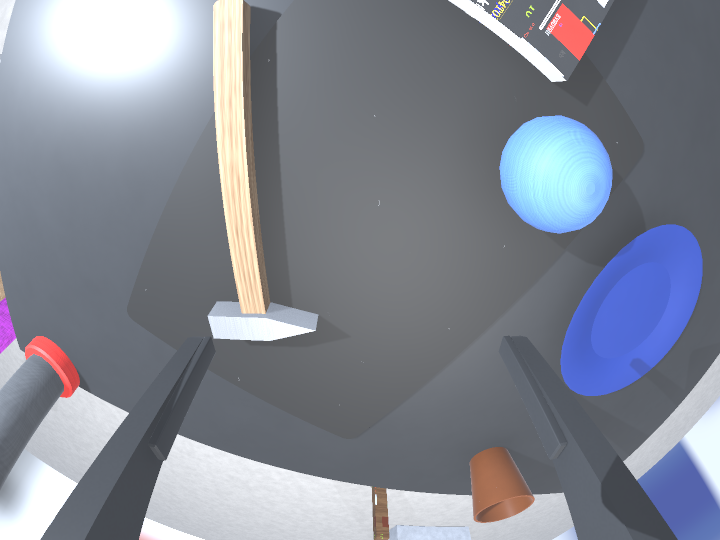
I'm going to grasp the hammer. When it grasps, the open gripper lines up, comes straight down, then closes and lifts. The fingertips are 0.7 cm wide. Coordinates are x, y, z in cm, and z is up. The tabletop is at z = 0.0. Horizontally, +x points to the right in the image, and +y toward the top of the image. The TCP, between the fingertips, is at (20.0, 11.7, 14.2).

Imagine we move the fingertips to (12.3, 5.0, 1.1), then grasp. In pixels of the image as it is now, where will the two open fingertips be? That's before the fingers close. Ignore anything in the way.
(202, 302) and (313, 304)

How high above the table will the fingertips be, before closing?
1.1 cm

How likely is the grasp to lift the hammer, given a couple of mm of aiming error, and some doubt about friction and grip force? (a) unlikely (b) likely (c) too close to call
b

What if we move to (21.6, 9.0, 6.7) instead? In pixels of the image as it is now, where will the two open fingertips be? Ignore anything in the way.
(302, 296) and (469, 295)

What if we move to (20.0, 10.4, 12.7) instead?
(235, 344) and (479, 343)
